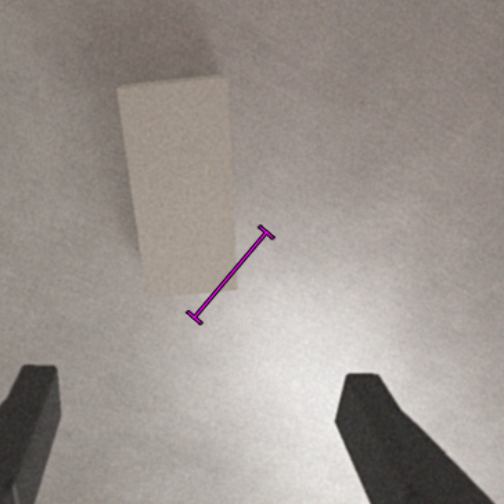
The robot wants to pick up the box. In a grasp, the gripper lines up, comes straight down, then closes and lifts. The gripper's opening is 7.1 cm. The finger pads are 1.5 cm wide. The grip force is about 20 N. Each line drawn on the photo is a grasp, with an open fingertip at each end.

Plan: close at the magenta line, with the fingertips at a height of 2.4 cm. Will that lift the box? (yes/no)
no
